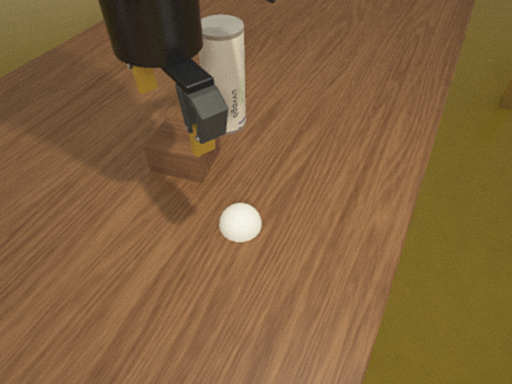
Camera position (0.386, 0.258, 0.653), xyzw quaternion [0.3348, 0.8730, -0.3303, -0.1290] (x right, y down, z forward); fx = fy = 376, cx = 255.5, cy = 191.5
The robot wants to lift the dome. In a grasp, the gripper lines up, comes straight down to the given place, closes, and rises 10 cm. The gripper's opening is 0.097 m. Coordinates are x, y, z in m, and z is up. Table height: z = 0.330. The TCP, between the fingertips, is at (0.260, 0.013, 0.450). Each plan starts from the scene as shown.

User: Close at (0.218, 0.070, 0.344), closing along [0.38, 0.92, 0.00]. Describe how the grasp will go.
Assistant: It slips out of the fingers as they lift.

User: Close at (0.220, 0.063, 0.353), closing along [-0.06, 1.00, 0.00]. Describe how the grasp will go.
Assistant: The fingers miss it, and close on air.

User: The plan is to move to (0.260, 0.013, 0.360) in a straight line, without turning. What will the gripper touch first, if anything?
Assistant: The block
